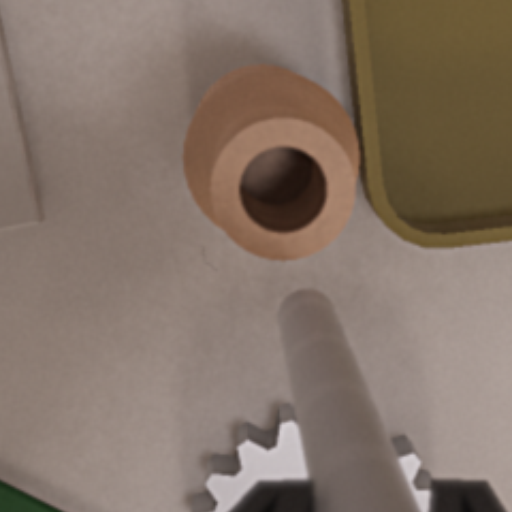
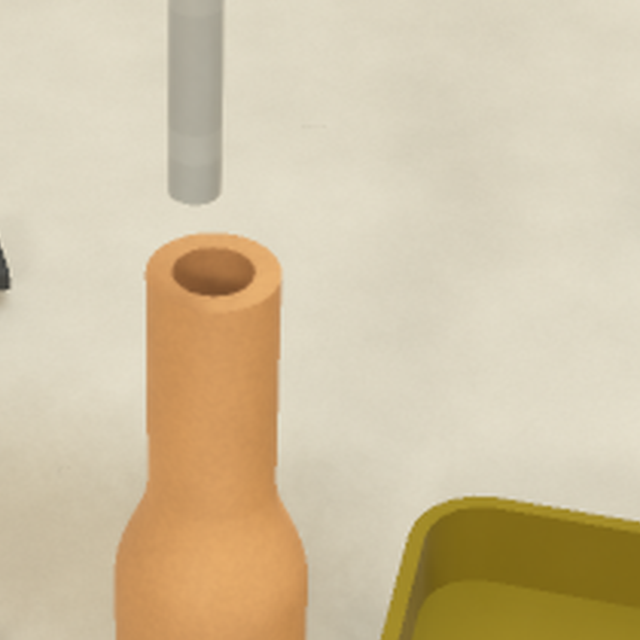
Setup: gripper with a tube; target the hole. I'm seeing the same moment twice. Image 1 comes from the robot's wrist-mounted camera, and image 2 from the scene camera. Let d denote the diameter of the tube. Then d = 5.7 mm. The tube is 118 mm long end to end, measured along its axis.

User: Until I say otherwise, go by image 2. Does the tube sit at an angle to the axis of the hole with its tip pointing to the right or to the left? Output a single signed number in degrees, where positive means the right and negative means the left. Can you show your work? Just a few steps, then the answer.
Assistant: Tip at [194, 190]
10 mm back along its center line: [195, 110]
If it were straight, that would be at [195, 110]
The difference has a component of 0.4 px to the right
At about 9.66 px/mm, that's 0.4 / 9.66 = 0.0 mm
Its rear end leans asin(0.0 / 10) = 0° that way
Final answer: 0
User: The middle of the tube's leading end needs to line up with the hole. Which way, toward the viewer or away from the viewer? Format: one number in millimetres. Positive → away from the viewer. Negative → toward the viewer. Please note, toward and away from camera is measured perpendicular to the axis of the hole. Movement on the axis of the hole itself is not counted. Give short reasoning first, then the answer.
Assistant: Tip at [194, 190], hole at [213, 271]
Gap along the axis ≈ 18.4 mm
Pushed straight in, it lands at [194, 328]
Its miss has a component of 56.7 px toward the viewer
Scale that way ≈ 5.33 px/mm
Offset = 56.7 / 5.33 = 10.6 mm
Final answer: 10.6
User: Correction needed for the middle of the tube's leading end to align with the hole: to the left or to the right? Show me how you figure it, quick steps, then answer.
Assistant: Tip at [194, 190], hole at [213, 271]
Gap along the axis ≈ 18.4 mm
Pushed straight in, it lands at [194, 328]
Its miss has a component of 19.0 px to the left
Scale that way ≈ 8.96 px/mm
Offset = 19.0 / 8.96 = 2.1 mm
Final answer: right
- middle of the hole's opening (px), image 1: [283, 189]
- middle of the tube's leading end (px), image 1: [306, 317]
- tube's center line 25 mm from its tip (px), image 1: [323, 371]
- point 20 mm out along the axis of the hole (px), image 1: [290, 209]
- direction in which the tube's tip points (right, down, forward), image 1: [-0.18, -0.10, 0.98]
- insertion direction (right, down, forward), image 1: [-0.18, -0.10, 0.98]
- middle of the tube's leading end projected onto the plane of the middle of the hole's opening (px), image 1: [298, 288]
